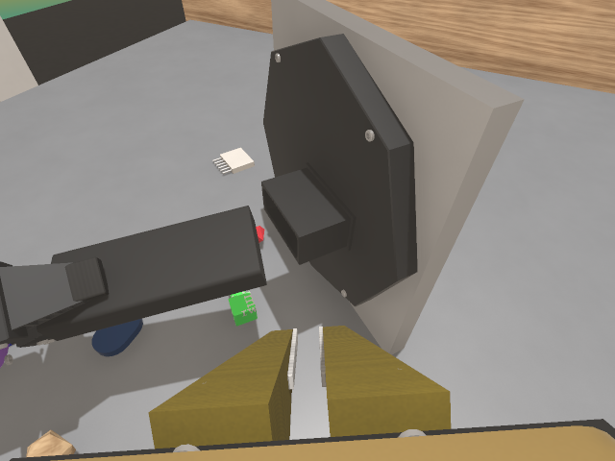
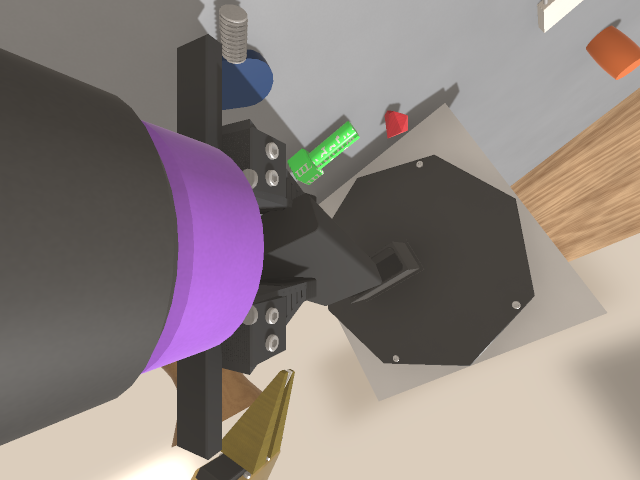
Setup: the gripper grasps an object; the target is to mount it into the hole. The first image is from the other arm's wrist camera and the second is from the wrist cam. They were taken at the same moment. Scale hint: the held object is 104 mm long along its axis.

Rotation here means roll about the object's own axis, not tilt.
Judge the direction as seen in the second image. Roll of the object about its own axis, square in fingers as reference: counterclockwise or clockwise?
counterclockwise

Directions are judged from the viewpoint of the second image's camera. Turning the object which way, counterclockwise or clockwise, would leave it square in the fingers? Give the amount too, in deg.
24.6° clockwise
